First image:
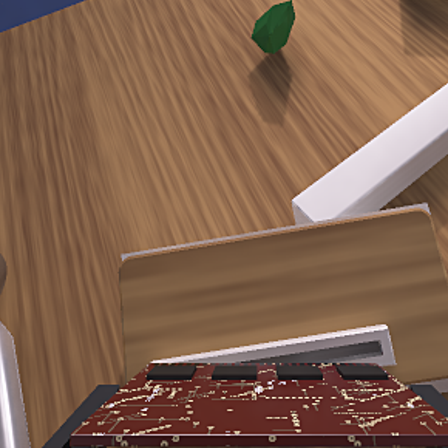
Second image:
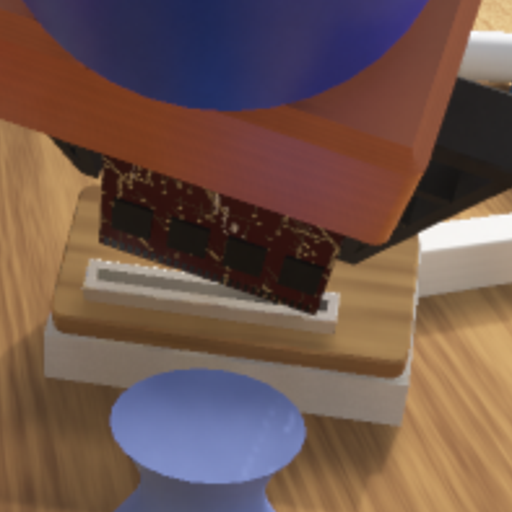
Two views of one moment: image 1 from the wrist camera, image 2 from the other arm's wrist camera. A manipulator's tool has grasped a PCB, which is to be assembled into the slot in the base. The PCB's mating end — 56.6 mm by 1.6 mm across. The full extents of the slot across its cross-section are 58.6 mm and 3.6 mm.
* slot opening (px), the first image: (268, 365)
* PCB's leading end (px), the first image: (262, 366)
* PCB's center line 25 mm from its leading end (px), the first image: (264, 387)
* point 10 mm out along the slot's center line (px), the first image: (265, 373)
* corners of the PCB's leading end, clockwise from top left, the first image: (153, 362), (372, 362), (372, 370), (152, 370)
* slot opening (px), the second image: (212, 289)
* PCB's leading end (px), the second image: (208, 277)
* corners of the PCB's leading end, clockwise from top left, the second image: (104, 239), (314, 310), (312, 315), (101, 244)
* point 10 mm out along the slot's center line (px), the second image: (212, 267)
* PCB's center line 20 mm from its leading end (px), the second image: (217, 232)
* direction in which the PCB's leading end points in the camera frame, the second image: [-0.16, 0.45, 0.88]
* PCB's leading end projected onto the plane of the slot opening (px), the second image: (208, 287)
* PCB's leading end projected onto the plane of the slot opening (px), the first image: (264, 363)
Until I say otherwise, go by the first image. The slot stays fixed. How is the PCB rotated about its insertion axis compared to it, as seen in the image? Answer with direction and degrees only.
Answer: clockwise 9 degrees
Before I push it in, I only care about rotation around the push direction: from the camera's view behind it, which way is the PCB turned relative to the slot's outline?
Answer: Clockwise
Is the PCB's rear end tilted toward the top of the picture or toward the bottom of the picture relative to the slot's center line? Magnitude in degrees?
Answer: up, 1 degree
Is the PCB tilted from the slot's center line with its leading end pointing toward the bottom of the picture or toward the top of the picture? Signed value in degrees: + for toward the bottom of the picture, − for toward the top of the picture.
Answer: 1
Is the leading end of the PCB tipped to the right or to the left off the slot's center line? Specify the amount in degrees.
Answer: left, 6 degrees
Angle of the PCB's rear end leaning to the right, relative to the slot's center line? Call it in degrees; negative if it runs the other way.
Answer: 6
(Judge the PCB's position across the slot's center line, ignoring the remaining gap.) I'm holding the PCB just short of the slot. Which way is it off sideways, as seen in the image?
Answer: Left.
